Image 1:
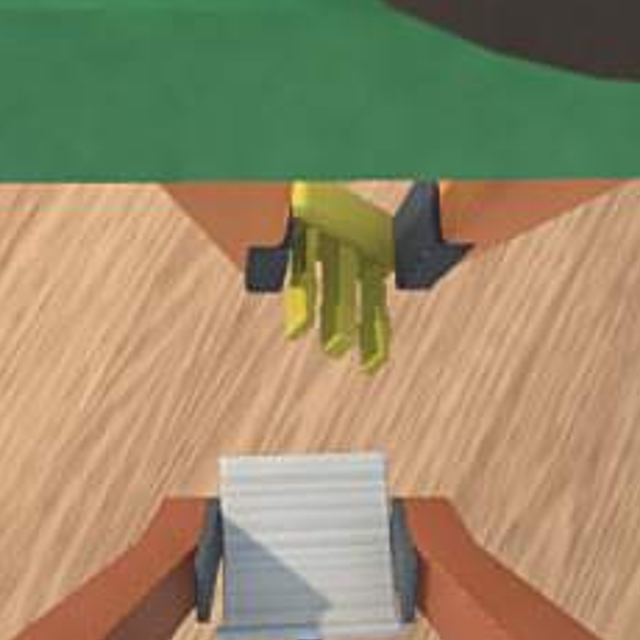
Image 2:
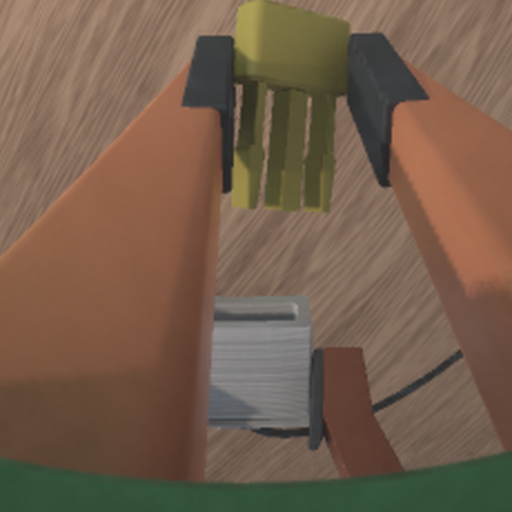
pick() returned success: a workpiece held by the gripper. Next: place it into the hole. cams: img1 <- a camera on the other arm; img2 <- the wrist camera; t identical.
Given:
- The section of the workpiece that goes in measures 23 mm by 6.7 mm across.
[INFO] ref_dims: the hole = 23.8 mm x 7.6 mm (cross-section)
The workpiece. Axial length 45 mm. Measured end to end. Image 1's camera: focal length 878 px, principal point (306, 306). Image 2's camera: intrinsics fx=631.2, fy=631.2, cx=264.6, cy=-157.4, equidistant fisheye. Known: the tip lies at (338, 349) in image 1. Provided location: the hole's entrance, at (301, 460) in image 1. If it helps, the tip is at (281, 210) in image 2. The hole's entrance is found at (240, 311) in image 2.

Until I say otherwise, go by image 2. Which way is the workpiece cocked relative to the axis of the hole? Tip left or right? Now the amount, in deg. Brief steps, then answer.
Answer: Tip at (281, 210)
30 mm back along its center line: (291, 76)
If it were straight, that would be at (280, 76)
The difference has a component of 13.3 px right
At about 4.76 px/mm, that's 13.3 / 4.76 = 2.8 mm
Its back end leans asin(2.8 / 30) = 5° that way, so its tip points left
Answer: 5° left
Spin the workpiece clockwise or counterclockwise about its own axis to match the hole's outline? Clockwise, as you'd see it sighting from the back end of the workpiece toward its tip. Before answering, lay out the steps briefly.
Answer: Across its tip, its midline runs from (238, 207) to (320, 212)
Matched to the hole, that would run from (231, 206) to (330, 213)
So it's rolled about 31° counterclockwise
Answer: Clockwise
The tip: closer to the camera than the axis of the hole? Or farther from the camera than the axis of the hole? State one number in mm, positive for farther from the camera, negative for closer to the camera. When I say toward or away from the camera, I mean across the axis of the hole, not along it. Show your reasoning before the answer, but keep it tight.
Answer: Image 2: tip at (281, 210), hole at (240, 311)
Image 1: tip at (338, 349), hole at (301, 460)
Let g be the gap along the axis, d the offset away from image 2's camera, and s the offset to the right in image 2
s ≈ 8.7 mm
In image 2 it looks 22.1 mm out along the axis: 0.83 g + 0.56 d - 0.02 s = 22.1
In image 1 it looks 21.5 mm out along the axis: 0.99 g - 0.16 d - 0.01 s = 21.5
Solving: g = 22.8 mm, d = 6.0 mm
Answer: 6.0
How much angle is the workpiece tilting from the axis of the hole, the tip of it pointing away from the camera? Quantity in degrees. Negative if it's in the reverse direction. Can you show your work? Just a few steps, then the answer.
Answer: If it were straight, the workpiece would be seen about 65° from end-on
It's seen about 89° from end-on
Its back end leans 89 - 65 = 24° farther from the camera, so its tip points closer to the camera
Answer: -24
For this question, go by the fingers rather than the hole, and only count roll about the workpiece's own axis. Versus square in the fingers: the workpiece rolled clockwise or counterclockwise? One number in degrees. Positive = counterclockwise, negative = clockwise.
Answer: 32
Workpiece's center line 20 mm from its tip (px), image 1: (339, 277)
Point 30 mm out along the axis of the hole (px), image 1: (294, 306)
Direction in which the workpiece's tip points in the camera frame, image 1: [-0.03, 0.73, -0.68]
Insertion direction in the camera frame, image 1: [0.05, 0.94, -0.33]
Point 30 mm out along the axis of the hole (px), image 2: (238, 191)
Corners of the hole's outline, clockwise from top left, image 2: (185, 302), (296, 301), (298, 320), (182, 320)
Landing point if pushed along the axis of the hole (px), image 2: (281, 297)
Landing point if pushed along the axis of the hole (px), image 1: (345, 464)
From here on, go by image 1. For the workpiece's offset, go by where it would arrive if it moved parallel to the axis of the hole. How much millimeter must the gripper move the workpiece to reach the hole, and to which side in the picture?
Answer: 8.2 mm to the left
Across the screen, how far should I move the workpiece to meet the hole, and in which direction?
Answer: 8.2 mm to the left
